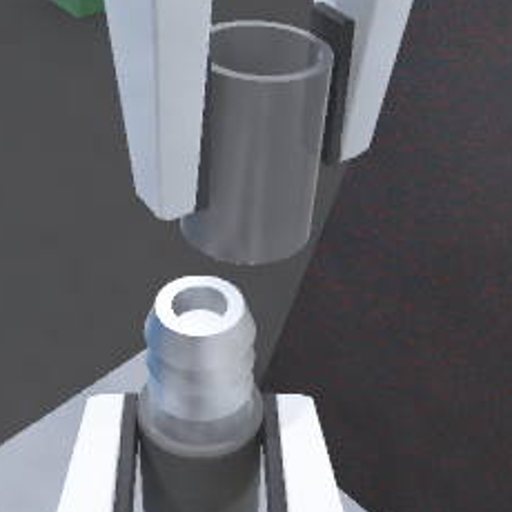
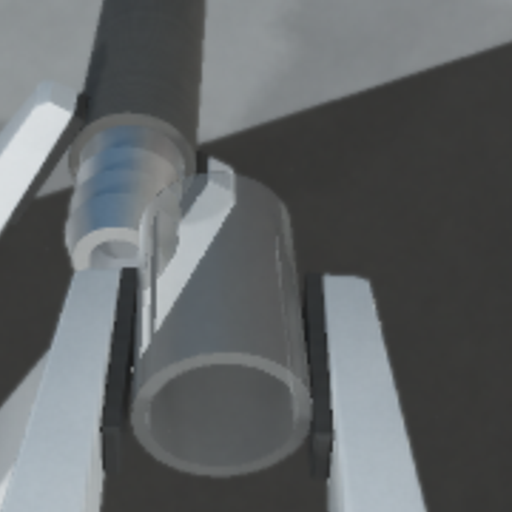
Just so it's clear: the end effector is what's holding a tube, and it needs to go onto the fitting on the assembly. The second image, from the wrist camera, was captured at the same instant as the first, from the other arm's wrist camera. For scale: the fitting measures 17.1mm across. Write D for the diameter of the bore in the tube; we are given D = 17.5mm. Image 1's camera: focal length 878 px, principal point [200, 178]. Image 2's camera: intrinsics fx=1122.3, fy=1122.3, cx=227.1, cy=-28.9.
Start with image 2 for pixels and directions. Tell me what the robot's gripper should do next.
Tilt the tube's back end 3° left, pivoting on its leading end. Move the tube 13.3 mm left and 10.5 mm farther from the camera. Then guide it straight on.
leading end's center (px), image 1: [244, 225]
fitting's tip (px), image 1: [199, 304]
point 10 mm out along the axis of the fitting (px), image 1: [199, 251]
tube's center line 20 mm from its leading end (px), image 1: [254, 116]
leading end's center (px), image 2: [215, 230]
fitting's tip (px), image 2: [118, 261]
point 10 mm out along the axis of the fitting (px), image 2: [110, 313]
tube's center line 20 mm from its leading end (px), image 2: [219, 342]
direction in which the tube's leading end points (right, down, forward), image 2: [-0.04, -0.49, 0.87]
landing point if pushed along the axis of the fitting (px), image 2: [215, 214]
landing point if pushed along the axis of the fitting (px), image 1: [244, 241]
